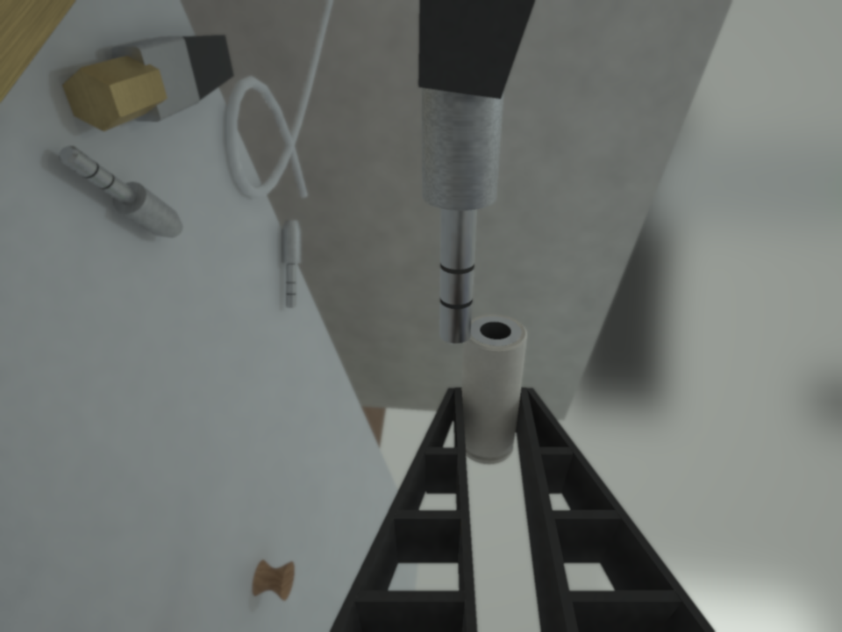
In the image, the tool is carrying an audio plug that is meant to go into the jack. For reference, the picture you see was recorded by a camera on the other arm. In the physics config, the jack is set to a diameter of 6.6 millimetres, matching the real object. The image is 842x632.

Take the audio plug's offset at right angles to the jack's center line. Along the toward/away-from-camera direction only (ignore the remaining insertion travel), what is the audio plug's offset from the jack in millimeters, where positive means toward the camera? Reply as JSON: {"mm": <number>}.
{"mm": 3.7}
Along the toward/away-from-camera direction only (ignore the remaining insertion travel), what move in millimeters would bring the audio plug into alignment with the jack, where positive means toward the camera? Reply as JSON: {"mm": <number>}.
{"mm": -3.7}
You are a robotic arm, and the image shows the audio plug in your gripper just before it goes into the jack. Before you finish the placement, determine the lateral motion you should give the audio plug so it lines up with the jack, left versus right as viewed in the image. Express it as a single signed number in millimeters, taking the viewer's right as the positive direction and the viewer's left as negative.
+8.2 mm
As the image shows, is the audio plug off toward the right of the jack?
No
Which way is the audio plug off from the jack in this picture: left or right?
left
